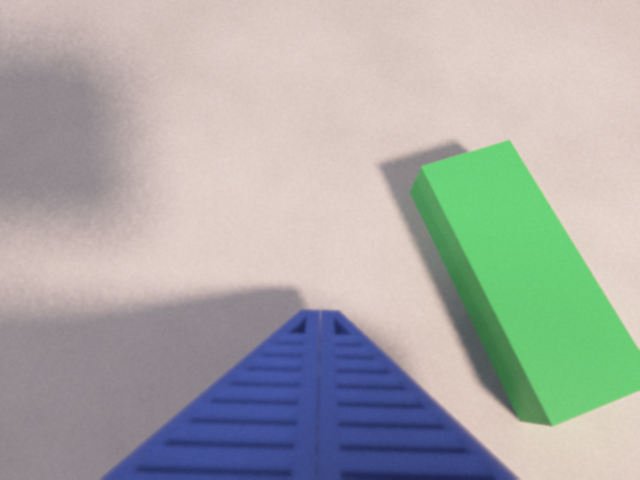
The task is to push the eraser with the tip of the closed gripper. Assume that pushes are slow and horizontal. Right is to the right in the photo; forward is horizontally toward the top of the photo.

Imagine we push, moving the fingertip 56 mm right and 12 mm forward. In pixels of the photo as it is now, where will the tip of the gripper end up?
(576, 288)

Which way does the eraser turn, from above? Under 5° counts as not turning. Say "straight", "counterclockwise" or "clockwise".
counterclockwise
